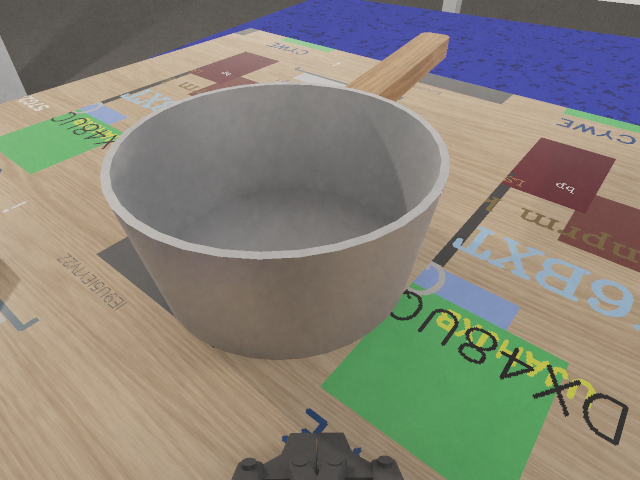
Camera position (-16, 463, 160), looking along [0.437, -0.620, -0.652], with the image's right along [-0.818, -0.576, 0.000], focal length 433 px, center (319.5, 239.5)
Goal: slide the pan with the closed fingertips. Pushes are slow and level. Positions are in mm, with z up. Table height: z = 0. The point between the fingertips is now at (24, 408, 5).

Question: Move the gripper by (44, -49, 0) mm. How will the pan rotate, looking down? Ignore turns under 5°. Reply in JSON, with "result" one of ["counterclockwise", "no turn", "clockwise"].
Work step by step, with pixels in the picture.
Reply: The push goes from (316, 447) to (300, 305).
In the picture, it goes mostly up.
The center of mass is at (293, 210). Projected to the push's height, it's at (294, 241).
The push's line passes through the center of mass.
Pushing up, through the center of mass, slides it with almost no turn.
Answer: {"result": "no turn"}
